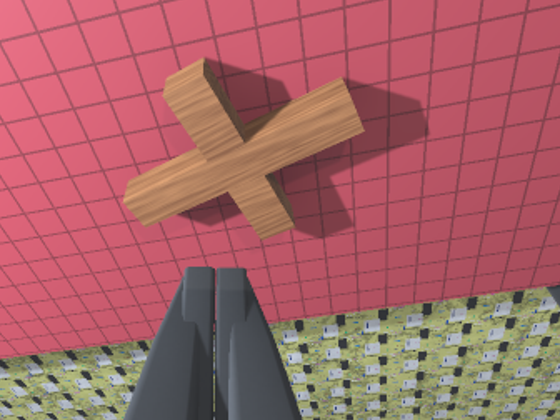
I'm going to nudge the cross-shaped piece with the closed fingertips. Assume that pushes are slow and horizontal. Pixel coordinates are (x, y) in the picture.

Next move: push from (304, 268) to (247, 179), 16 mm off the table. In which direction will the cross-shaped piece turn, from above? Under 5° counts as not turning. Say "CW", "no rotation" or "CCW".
no rotation
